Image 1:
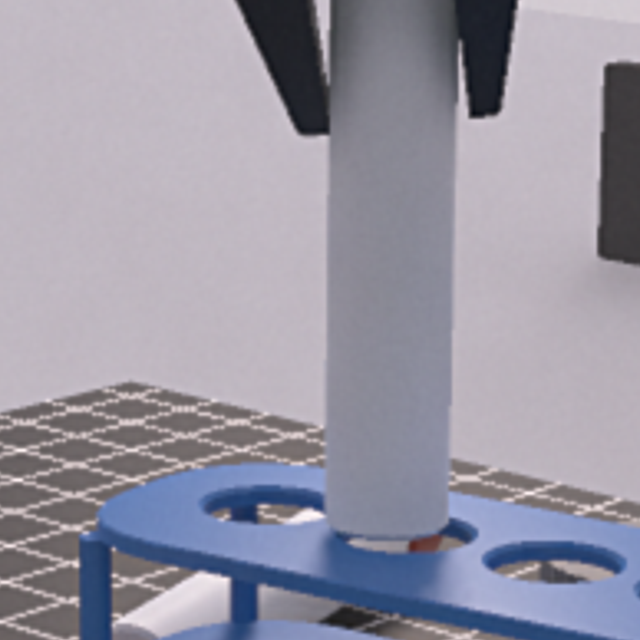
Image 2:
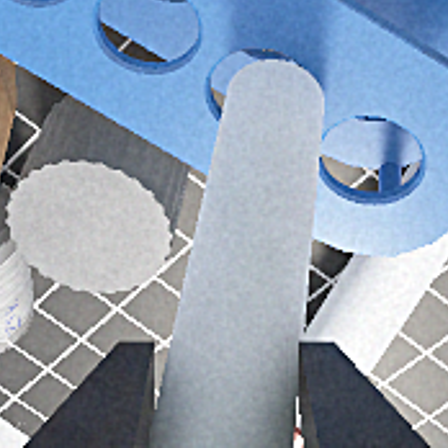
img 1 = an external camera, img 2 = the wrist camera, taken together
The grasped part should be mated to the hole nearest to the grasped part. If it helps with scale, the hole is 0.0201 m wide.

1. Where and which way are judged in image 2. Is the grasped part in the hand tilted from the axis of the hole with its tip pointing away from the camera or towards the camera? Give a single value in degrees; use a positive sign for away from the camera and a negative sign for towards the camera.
0.0
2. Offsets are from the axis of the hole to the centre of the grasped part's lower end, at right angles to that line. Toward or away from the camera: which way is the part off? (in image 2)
Toward the camera
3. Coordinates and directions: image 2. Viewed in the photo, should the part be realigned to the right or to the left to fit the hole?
Left
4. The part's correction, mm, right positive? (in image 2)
-3.1 mm
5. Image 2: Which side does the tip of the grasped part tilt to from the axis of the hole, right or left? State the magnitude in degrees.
0.0°
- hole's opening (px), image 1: [407, 532]
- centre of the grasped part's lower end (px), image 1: [386, 525]
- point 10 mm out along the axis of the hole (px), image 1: [408, 468]
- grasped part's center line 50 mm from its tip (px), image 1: [391, 198]
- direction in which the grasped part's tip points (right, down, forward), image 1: [-0.03, 0.96, 0.29]
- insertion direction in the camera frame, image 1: [-0.03, 0.96, 0.29]
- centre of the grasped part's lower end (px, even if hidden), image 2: [275, 97]
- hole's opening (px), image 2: [259, 95]
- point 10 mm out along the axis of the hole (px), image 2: [253, 127]
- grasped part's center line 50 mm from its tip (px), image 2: [244, 298]
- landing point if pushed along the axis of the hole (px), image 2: [276, 94]
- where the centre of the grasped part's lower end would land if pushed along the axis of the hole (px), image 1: [386, 532]
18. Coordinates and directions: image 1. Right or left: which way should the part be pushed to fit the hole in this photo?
It should be pushed to the right.
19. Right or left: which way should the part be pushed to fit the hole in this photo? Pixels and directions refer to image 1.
It should be pushed to the right.
